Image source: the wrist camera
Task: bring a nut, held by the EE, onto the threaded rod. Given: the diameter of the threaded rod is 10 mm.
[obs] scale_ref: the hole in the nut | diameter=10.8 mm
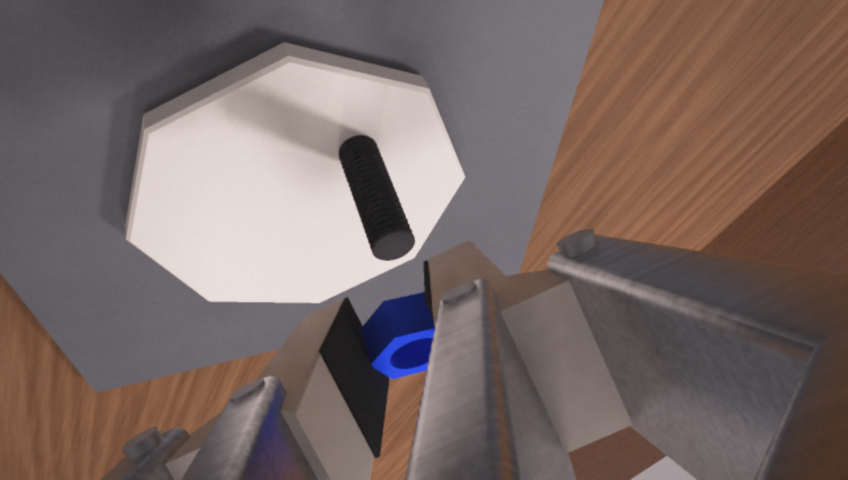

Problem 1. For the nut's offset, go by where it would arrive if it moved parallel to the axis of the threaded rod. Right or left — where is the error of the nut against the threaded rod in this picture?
Left
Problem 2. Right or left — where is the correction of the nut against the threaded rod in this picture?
Right
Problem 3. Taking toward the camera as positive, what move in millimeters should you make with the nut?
3.7 mm
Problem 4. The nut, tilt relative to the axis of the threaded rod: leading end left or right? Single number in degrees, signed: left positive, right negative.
0
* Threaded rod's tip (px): [394, 246]
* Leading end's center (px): [404, 318]
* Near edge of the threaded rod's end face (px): [389, 233]
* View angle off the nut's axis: 59°
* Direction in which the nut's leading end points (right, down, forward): [-0.30, -0.74, 0.60]
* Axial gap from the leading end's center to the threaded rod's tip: 15.0 mm
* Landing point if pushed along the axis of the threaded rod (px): [384, 261]
